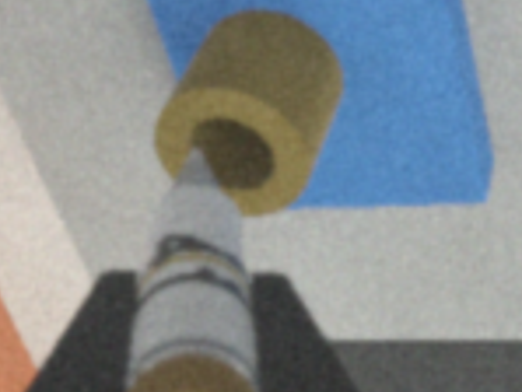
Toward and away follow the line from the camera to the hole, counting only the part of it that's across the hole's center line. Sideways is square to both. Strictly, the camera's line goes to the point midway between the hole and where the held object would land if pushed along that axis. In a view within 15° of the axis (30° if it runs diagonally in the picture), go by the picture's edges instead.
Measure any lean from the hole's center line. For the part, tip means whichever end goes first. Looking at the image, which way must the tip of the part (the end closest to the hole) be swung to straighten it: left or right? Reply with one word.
right
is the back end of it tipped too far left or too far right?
right
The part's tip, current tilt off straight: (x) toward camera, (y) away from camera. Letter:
y
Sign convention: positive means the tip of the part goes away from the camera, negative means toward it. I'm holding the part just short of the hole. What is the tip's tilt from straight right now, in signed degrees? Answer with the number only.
27
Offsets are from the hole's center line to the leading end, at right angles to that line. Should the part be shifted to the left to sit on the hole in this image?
No
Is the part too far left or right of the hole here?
left
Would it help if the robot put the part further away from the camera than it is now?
Yes
